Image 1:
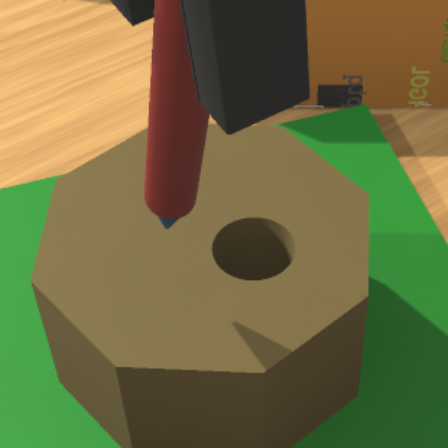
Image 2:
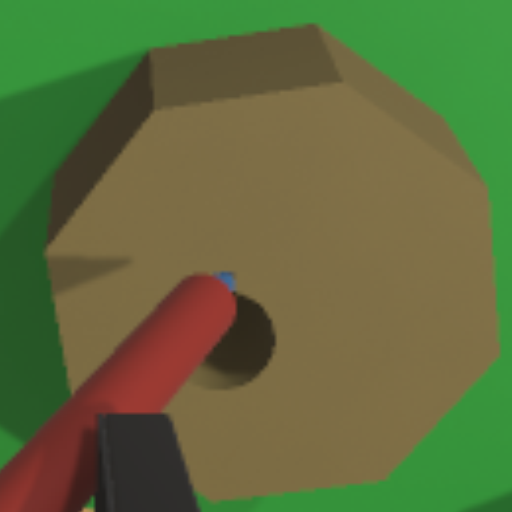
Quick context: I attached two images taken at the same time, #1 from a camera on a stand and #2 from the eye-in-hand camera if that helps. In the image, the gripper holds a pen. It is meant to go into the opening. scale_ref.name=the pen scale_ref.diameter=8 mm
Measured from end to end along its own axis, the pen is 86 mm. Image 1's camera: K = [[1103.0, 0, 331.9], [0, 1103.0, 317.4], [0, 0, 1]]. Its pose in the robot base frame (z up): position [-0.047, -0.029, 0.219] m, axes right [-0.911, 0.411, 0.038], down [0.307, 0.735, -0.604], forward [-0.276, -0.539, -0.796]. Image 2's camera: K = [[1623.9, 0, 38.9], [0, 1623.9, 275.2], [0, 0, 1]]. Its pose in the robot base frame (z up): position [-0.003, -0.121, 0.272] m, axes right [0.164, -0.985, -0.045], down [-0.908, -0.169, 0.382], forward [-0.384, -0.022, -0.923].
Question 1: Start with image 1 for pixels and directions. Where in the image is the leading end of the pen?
x=167, y=227
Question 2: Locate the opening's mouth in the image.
x=253, y=248
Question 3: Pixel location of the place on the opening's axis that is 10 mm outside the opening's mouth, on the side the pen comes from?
x=252, y=210
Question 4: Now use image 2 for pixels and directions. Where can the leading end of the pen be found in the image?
x=231, y=274
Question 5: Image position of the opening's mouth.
x=220, y=341
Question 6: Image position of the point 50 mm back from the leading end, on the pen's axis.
x=93, y=430
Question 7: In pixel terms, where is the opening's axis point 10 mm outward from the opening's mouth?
x=224, y=372
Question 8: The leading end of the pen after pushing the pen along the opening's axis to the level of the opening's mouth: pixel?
x=223, y=229
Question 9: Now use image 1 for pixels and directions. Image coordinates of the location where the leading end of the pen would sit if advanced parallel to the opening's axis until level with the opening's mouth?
x=174, y=286
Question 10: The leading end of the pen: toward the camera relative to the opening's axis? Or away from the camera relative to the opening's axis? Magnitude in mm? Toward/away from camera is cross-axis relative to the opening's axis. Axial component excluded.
Toward, 8 mm
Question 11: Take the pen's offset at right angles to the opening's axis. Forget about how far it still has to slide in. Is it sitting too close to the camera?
Yes
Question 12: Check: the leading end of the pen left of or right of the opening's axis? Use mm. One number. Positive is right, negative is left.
-15
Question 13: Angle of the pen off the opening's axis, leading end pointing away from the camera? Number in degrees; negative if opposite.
+19
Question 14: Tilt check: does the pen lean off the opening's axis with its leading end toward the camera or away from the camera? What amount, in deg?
Away, 19°
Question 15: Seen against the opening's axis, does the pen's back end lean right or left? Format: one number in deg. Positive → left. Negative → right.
-6
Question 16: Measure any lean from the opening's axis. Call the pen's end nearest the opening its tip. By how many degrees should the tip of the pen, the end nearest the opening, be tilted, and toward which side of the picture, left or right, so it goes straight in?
6° to the right
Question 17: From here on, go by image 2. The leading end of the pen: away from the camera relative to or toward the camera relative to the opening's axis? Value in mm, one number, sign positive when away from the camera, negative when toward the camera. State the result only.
-16
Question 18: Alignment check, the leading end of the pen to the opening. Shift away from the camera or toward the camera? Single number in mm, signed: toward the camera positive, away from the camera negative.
-16
